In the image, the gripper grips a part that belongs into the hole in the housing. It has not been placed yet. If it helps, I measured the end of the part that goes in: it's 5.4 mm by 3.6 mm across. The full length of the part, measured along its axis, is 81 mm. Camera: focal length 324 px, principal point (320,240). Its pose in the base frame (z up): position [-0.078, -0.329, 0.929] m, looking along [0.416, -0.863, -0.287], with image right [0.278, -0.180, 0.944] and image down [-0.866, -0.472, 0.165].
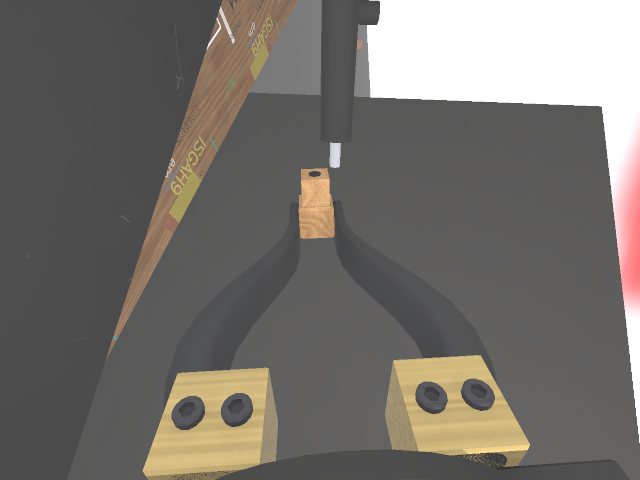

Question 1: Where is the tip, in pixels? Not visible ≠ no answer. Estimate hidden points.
(334,165)
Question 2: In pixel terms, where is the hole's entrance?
(314,173)
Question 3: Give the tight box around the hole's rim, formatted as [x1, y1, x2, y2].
[309, 171, 320, 176]
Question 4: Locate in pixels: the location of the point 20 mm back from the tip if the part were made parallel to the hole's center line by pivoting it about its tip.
(334,107)
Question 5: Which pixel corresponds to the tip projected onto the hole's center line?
(314,166)
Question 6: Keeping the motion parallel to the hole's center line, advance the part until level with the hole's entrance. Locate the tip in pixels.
(334,173)
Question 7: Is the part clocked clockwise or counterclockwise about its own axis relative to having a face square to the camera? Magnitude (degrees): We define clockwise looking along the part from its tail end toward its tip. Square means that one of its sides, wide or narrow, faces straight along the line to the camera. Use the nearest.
Can't tell exactly from this view: somewhere between 15 degrees clockwise and 17 degrees counterclockwise. A closer look or another angle would help.
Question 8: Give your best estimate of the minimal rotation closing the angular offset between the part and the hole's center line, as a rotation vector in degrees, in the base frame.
[-1, 1, 2]
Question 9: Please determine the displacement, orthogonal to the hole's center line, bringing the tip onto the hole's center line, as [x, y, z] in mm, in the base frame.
[-2.1, 1.1, -7.1]
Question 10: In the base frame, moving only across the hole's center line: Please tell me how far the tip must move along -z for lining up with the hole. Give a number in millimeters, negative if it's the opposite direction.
7
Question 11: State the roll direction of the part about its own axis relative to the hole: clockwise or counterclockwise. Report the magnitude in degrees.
Hard to tell from this view: probably between 7 degrees clockwise and 26 degrees counterclockwise. A closer look or another angle would help.
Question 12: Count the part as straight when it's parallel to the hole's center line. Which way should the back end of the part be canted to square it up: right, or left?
It should be canted left.
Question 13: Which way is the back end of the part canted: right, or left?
It's canted right.
